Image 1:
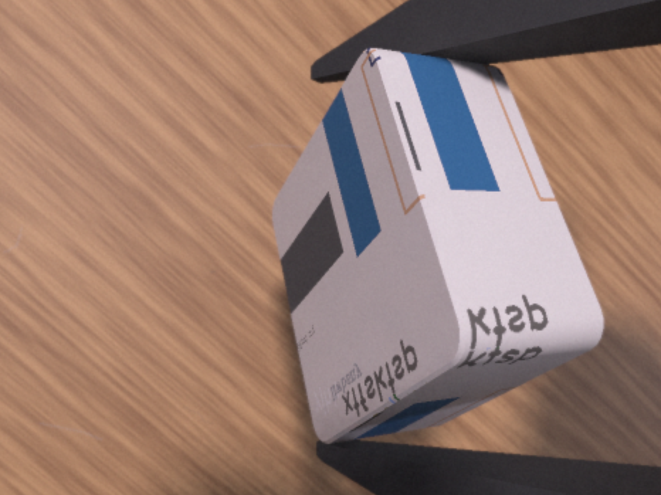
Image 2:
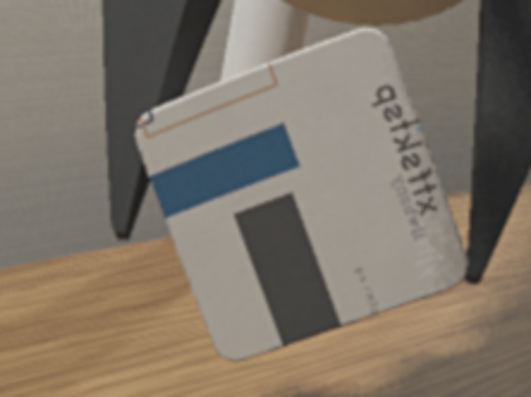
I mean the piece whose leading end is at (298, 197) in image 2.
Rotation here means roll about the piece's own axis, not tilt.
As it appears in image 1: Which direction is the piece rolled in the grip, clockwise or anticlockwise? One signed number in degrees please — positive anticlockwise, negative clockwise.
27

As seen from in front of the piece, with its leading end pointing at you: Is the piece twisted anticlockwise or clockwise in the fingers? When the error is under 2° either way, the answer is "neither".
Anticlockwise

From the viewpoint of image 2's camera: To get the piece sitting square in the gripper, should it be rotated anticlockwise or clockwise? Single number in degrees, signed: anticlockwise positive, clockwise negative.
-27

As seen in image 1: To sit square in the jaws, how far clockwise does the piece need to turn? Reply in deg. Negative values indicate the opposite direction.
27
